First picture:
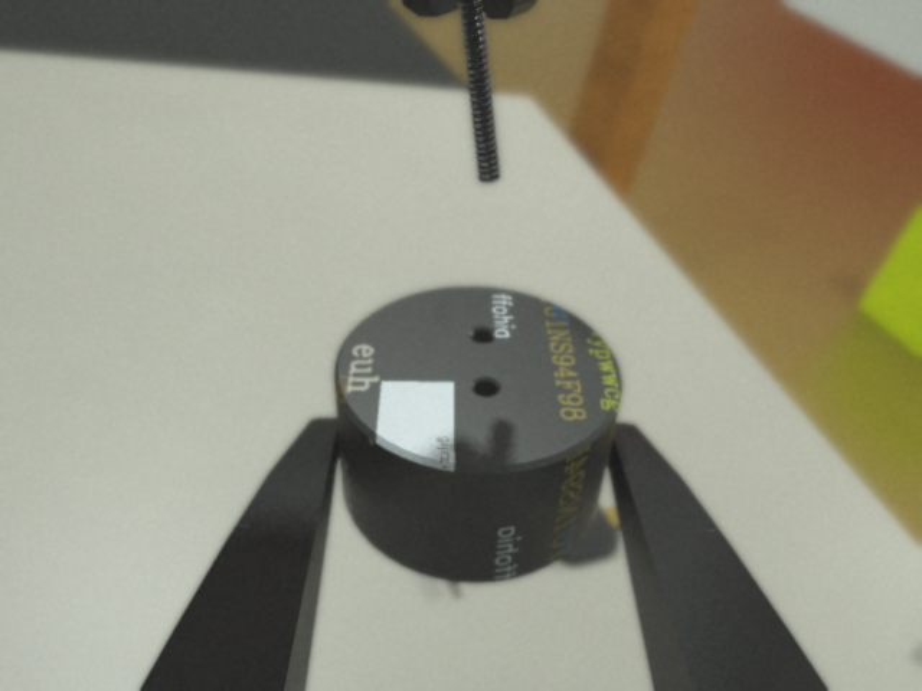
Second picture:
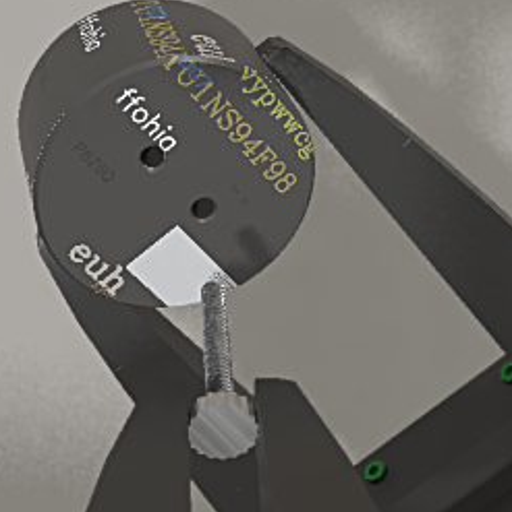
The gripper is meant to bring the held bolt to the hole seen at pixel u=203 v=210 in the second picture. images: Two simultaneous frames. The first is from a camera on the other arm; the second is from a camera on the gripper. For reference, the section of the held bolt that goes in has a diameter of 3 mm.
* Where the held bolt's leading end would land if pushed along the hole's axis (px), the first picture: [478, 353]
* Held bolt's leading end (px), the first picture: [489, 179]
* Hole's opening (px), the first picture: [485, 386]
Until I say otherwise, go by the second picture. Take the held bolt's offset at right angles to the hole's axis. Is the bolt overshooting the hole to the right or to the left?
left
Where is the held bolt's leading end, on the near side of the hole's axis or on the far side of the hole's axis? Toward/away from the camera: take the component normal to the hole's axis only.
Near side
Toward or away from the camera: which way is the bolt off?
Toward the camera
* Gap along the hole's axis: 2.65 cm
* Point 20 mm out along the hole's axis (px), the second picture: [239, 289]
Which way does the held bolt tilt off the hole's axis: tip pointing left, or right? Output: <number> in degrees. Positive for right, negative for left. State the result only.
11
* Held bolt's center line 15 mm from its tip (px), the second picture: [218, 370]
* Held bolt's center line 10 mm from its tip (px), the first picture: [480, 95]
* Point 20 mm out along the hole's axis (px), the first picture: [495, 257]
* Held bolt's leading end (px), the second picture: [213, 289]
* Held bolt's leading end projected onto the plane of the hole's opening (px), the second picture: [168, 182]
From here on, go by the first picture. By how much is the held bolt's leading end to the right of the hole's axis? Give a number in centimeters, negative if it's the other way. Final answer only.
-0.14
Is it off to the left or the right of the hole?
left
